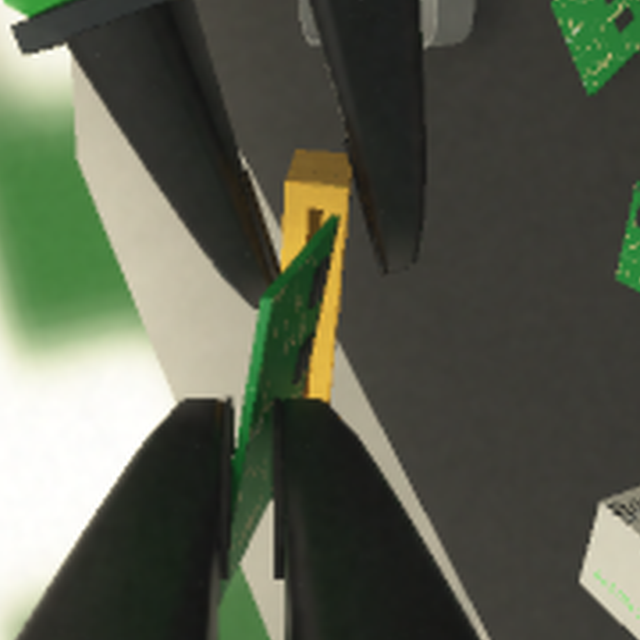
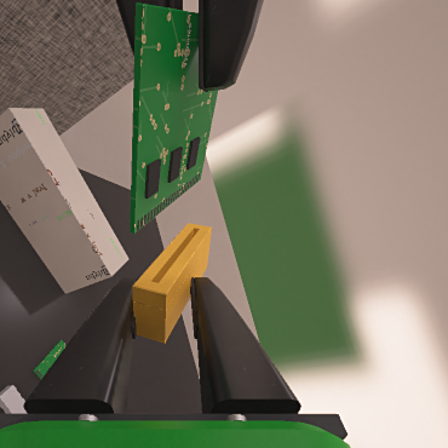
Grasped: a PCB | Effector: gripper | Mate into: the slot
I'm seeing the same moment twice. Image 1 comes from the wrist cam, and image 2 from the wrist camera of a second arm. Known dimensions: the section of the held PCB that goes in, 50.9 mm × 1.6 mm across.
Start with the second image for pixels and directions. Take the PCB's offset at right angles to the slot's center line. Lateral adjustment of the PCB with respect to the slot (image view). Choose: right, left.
Right
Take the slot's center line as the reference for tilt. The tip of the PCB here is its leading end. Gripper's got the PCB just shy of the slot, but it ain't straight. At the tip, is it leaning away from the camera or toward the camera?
Away
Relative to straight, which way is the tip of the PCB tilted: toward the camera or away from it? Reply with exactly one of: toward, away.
away
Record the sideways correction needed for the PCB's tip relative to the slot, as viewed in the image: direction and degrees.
Right, 5°
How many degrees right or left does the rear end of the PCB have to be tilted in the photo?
5° left.
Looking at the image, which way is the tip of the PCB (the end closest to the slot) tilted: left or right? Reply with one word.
left
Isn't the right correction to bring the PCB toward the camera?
No
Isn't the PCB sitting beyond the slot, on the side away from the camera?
No
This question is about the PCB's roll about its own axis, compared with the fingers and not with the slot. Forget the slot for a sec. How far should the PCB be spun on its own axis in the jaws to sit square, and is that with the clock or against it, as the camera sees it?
10 degrees against the clock
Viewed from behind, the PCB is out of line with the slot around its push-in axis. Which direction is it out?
Clockwise
